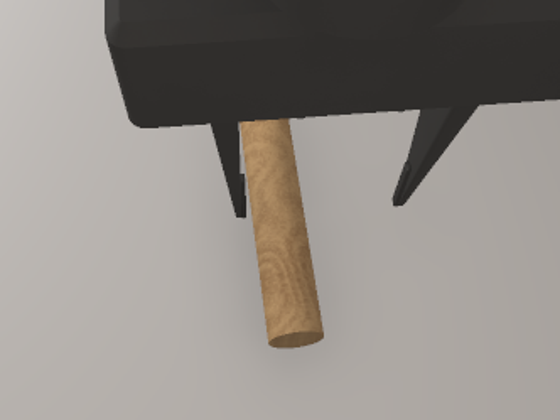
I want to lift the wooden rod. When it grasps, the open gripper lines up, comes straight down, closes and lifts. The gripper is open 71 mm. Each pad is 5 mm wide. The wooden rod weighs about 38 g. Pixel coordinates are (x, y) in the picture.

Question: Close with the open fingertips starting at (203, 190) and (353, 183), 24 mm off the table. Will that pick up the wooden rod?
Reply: No
